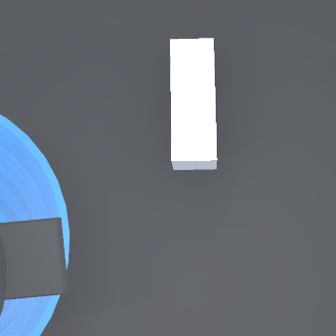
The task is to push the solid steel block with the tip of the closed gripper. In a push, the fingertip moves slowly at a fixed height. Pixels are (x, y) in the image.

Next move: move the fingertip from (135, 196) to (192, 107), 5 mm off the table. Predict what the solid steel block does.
It slides, and turns counterclockwise by about 30° (seen from above).
